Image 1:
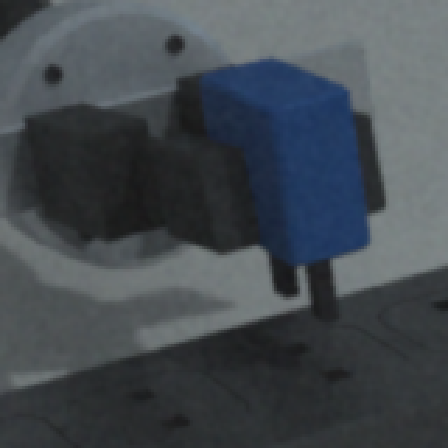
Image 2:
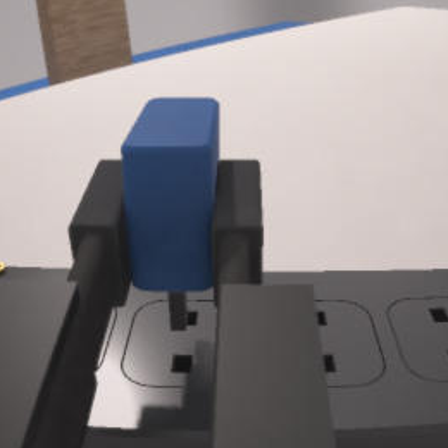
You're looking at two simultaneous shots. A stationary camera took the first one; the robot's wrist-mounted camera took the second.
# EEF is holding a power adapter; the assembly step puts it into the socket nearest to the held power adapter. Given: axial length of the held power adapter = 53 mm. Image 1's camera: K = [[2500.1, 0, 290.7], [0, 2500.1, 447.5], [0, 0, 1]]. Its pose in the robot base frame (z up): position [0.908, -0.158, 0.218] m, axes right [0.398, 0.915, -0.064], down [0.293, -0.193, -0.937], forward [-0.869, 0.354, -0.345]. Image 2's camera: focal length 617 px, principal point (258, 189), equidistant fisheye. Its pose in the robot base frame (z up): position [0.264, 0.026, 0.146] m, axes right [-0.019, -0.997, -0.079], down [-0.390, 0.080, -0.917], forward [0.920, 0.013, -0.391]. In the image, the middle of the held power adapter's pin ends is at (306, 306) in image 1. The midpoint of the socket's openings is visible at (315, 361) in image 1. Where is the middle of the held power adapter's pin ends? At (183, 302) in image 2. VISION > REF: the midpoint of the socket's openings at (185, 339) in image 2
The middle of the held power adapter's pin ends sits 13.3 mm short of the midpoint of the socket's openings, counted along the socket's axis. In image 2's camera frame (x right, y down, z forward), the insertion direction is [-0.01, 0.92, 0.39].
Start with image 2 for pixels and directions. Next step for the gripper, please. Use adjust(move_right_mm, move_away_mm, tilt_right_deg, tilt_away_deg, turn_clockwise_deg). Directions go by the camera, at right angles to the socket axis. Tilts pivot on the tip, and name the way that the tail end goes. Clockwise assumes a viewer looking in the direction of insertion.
adjust(0.0, 0.3, 0, 0, 0)
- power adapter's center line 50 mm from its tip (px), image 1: (273, 92)
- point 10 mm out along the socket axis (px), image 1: (309, 320)
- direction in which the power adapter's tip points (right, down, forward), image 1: [0.15, 0.91, 0.38]
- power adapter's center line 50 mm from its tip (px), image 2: (175, 129)
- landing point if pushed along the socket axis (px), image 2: (185, 340)
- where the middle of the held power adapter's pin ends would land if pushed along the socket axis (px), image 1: (314, 360)
